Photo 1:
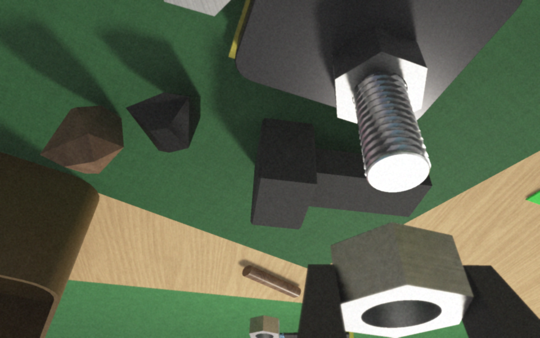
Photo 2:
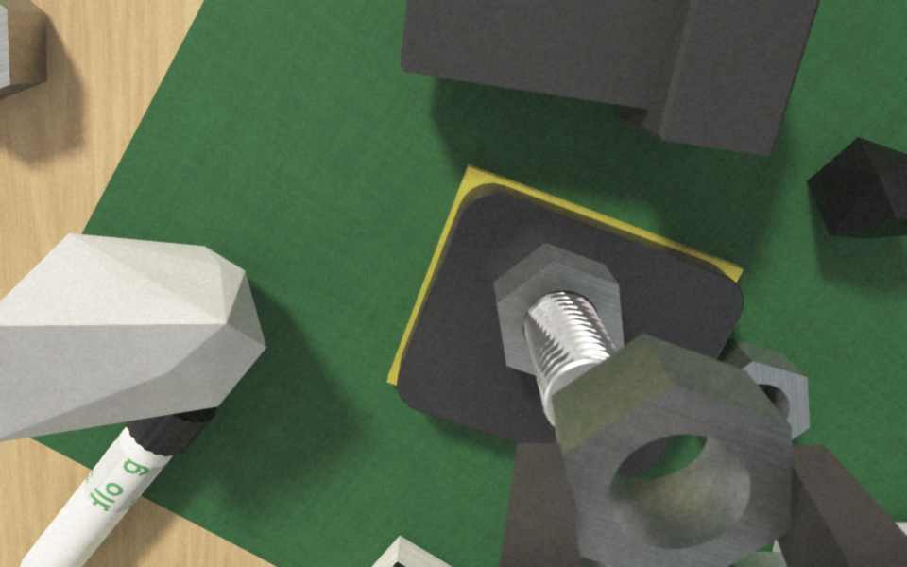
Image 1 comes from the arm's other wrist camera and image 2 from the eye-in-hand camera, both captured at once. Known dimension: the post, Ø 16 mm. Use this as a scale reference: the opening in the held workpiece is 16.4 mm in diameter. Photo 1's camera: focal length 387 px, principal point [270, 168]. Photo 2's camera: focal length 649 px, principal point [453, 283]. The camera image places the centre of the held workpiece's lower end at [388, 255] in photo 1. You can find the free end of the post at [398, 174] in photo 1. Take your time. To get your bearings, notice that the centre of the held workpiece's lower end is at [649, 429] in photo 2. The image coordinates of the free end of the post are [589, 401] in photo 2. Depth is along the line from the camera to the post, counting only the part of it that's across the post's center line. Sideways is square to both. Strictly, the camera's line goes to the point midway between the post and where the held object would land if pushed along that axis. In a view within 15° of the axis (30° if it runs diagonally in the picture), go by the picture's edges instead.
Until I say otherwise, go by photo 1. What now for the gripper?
Move the held workpiece 6.0 mm right and 4.9 mm towards the camera. Then slide it straight on.
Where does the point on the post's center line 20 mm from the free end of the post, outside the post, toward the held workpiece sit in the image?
[414, 246]
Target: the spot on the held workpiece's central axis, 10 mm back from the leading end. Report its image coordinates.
[397, 298]
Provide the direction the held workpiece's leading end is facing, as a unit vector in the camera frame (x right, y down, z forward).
[0.00, -0.76, 0.65]
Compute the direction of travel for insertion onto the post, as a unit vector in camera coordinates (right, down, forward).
[0.03, -0.76, 0.65]
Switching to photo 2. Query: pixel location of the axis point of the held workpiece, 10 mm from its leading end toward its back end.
[670, 474]
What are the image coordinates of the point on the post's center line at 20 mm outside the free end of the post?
[618, 474]
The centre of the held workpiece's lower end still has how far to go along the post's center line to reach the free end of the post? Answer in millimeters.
18.9 mm
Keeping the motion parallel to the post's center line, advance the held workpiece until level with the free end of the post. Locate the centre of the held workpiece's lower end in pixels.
[617, 365]
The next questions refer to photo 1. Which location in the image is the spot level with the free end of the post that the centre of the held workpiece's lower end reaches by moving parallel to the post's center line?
[376, 190]
